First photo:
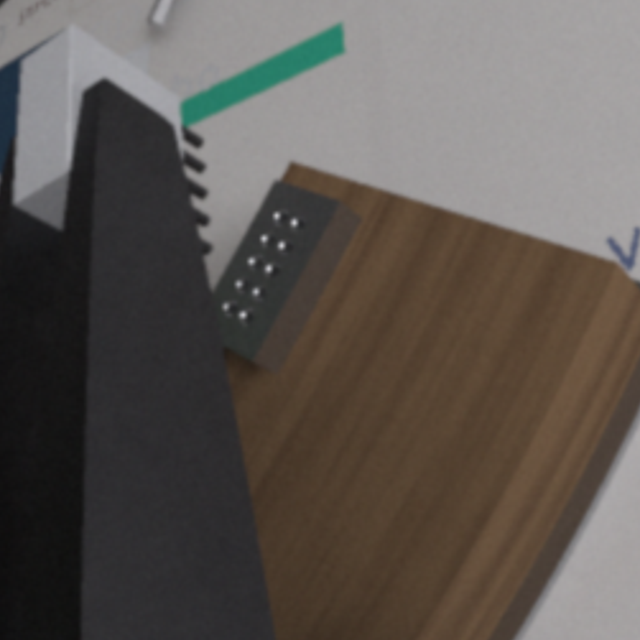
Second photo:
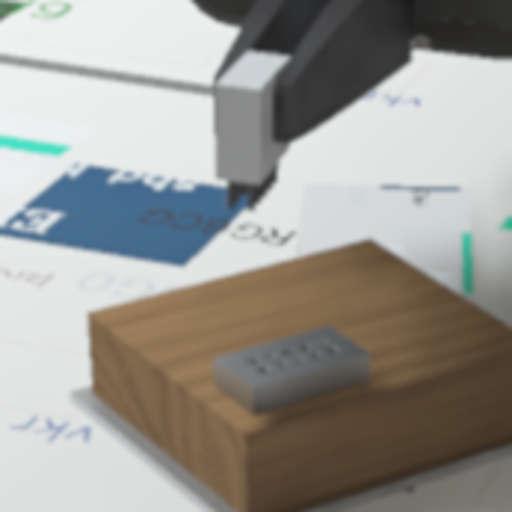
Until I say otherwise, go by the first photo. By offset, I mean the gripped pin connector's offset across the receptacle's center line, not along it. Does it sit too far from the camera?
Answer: No.

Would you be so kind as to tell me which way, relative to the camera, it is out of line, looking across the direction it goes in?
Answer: Toward the camera

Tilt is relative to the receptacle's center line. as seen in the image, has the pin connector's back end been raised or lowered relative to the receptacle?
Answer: it's been lowered.

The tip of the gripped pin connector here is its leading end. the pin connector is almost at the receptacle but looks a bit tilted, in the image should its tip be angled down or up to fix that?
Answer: its tip should be angled down.

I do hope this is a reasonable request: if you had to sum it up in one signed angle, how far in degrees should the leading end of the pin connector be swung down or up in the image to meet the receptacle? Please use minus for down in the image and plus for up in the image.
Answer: -2°

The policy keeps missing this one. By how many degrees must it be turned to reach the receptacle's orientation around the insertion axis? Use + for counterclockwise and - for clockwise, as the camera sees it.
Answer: -42°

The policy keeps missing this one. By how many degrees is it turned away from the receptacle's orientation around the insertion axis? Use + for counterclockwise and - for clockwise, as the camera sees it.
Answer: 42°

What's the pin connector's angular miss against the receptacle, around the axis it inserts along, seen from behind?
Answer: 42 degrees counterclockwise
